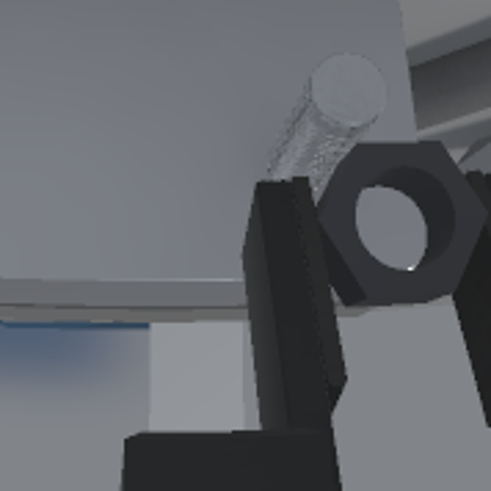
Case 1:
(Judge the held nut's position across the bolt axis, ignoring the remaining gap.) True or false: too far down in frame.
True
